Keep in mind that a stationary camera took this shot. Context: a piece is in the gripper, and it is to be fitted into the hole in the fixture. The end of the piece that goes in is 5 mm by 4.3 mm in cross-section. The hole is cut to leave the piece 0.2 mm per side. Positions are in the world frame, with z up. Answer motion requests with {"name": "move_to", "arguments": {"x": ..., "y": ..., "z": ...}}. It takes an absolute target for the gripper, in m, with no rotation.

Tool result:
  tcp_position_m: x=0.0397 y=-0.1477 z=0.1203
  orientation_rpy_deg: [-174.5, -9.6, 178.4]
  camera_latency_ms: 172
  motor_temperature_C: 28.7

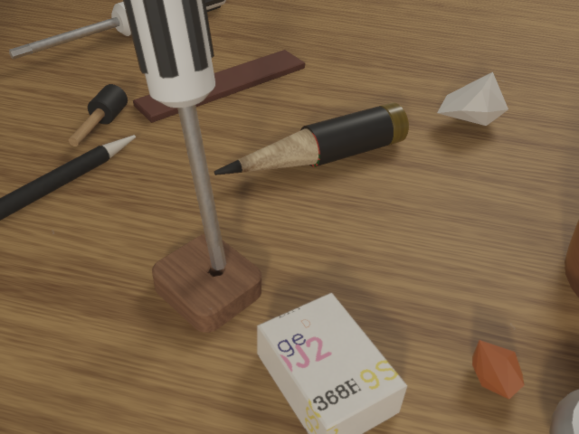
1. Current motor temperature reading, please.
28.7 C
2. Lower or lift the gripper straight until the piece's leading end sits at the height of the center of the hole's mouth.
{"name": "move_to", "arguments": {"x": 0.0397, "y": -0.1477, "z": 0.1198}}
